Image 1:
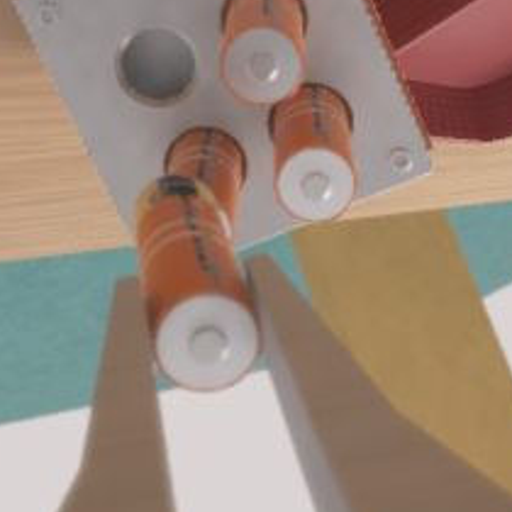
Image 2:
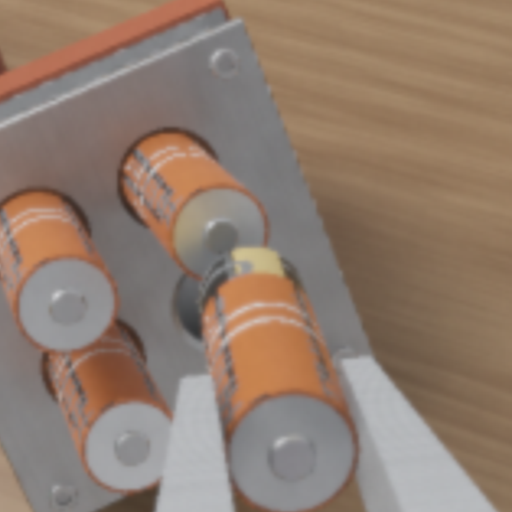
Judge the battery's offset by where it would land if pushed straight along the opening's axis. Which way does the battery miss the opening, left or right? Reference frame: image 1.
right

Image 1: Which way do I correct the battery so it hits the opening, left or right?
left

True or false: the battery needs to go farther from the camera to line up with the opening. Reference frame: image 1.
False

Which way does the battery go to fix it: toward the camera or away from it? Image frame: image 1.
Toward the camera, 11.8 mm.

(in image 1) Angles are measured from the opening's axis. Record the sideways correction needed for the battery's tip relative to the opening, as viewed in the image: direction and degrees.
Right, 8°

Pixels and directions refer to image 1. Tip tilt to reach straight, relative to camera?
5° toward the camera.
